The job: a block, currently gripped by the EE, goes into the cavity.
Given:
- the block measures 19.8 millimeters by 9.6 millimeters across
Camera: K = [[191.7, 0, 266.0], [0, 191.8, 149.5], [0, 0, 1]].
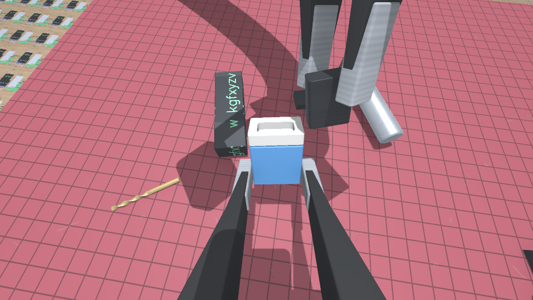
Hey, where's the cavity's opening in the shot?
(275, 125)

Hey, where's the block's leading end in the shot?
(326, 121)

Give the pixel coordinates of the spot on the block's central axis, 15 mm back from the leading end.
(328, 93)

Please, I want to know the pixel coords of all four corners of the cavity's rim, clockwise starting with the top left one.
(257, 121), (293, 120), (295, 130), (256, 131)

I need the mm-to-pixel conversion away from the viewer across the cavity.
0.9

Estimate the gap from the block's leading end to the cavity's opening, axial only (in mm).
7.6 mm

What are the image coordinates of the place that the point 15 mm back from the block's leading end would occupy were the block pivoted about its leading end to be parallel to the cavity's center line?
(331, 92)

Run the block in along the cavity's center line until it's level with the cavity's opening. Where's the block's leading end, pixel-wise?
(324, 133)

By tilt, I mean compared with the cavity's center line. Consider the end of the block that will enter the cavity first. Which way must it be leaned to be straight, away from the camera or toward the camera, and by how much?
Toward the camera, 5.4°

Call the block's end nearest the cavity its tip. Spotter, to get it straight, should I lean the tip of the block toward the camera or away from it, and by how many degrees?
Toward the camera, 5.4°

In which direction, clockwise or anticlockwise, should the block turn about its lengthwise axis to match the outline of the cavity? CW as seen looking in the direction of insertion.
Clockwise

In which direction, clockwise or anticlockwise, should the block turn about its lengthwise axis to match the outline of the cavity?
Clockwise

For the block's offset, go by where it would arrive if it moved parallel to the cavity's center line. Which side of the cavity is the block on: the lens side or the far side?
the lens side

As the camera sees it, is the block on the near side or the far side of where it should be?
the near side

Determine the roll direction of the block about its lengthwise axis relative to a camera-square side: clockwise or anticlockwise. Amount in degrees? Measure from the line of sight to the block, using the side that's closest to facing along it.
Anticlockwise, 18.3°

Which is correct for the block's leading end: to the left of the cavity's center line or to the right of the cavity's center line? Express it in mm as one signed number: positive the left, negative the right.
-27.3

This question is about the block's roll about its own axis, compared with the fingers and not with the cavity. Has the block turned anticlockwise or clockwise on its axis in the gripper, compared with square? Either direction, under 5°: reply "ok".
Clockwise
